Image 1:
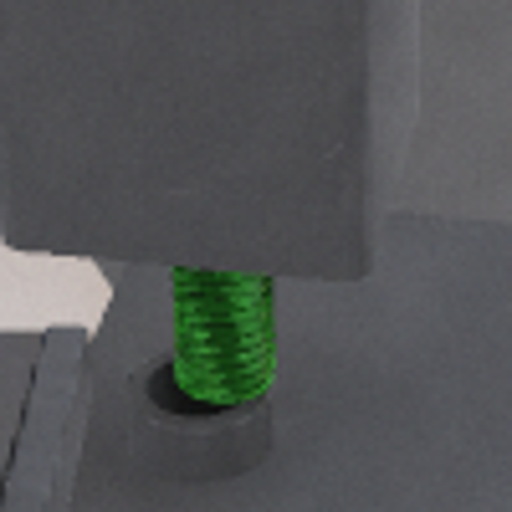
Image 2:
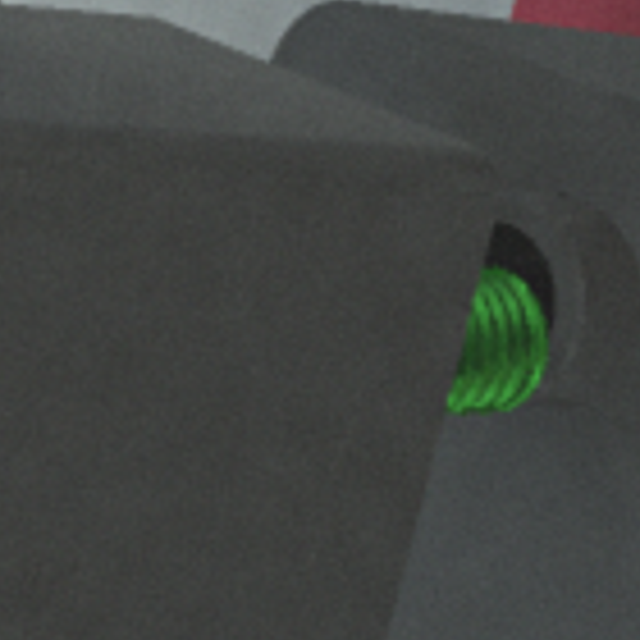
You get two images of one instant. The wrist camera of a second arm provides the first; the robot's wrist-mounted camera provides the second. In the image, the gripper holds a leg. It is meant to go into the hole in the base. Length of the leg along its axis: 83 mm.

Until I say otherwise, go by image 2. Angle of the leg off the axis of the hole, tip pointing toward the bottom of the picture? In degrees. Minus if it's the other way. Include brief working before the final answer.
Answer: Tip at (493, 340)
30 mm back along its center line: (165, 332)
If it were straight, that would be at (164, 333)
The difference has a component of 0.7 px toward the top of the picture
At about 16.58 px/mm, that's 0.7 / 16.58 = 0.0 mm
Its back end leans asin(0.0 / 30) = 0° that way
=> 0
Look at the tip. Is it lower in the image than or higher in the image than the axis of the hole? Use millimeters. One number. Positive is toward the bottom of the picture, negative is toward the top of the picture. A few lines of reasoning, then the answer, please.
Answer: Tip at (493, 340), hole at (494, 298)
Gap along the axis ≈ 0.5 mm
Pushed straight in, it lands at (498, 340)
Its miss has a component of 41.6 px toward the bottom of the picture
Scale that way ≈ 14.92 px/mm
Offset = 41.6 / 14.92 = 2.8 mm
=> 2.8
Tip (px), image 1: (226, 377)
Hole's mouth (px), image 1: (198, 385)
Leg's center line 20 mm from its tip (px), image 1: (220, 203)
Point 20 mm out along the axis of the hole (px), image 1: (192, 212)
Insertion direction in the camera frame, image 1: [-0.01, 0.84, 0.54]
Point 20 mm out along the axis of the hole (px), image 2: (283, 291)
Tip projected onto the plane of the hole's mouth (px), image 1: (226, 381)
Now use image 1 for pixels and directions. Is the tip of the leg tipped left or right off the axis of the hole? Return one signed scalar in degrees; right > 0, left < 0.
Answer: 0
